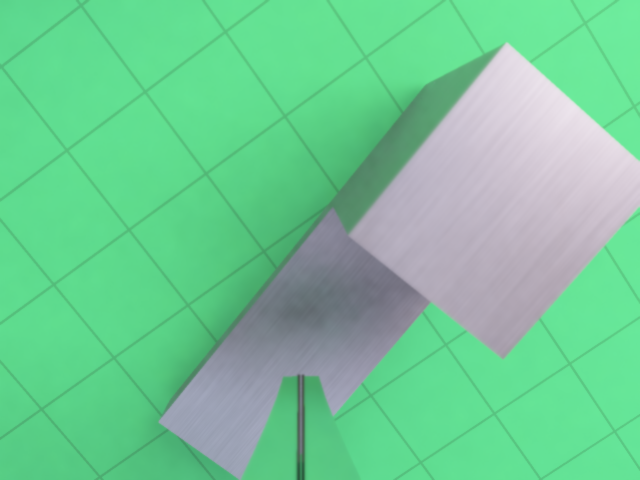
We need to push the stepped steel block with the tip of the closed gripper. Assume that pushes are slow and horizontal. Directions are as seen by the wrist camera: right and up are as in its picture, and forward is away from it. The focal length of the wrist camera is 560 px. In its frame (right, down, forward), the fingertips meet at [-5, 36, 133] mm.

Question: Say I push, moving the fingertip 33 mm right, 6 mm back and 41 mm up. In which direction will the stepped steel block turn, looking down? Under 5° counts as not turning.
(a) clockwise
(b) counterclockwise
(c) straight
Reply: c

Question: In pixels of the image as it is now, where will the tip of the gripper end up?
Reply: [445, 218]

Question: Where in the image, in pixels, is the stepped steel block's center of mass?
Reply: [403, 245]
